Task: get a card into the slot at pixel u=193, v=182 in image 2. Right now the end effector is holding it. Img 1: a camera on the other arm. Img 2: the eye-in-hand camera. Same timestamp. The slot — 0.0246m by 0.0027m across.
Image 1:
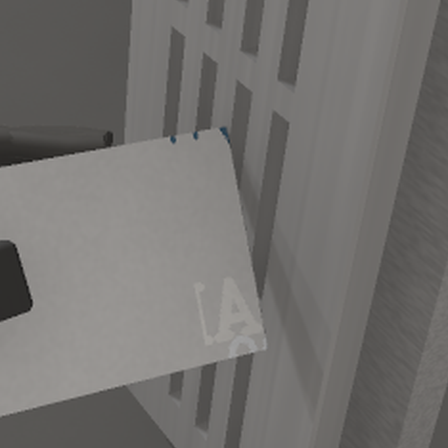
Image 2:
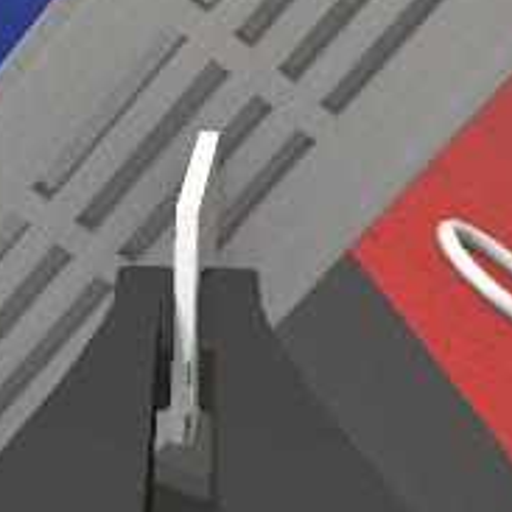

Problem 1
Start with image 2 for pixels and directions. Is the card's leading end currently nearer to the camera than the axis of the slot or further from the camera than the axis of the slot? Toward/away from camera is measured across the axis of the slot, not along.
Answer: Further
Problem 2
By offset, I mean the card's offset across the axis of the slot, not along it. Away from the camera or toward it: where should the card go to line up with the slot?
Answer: Toward it
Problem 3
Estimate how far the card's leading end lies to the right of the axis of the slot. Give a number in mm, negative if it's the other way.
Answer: 1.5
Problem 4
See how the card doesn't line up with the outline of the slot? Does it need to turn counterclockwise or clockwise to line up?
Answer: clockwise
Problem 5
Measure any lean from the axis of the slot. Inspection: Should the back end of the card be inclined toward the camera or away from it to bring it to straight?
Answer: The back end should be inclined 6° away from the camera.
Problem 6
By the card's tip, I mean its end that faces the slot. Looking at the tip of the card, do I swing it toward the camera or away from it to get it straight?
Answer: Toward
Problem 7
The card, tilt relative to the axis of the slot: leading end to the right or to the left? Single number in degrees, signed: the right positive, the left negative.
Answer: 4
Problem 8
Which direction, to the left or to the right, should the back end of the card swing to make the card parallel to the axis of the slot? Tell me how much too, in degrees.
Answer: 4° right
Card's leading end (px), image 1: (243, 237)
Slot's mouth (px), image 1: (232, 181)
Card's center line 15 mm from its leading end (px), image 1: (115, 265)
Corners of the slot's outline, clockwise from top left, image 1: (236, 79), (252, 92), (228, 274), (214, 260)
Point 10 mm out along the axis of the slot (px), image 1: (153, 208)
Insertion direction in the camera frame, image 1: [0.88, -0.28, 0.40]
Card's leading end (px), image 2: (206, 236)
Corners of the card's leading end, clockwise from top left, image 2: (200, 131), (219, 132), (212, 336), (194, 335)
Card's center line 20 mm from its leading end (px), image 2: (193, 290)
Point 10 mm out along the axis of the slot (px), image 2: (193, 215)
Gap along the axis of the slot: 1.5 mm
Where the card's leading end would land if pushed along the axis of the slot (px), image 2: (206, 230)
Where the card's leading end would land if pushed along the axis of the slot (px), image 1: (255, 233)
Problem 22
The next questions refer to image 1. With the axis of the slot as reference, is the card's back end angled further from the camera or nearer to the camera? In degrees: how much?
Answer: 3° further
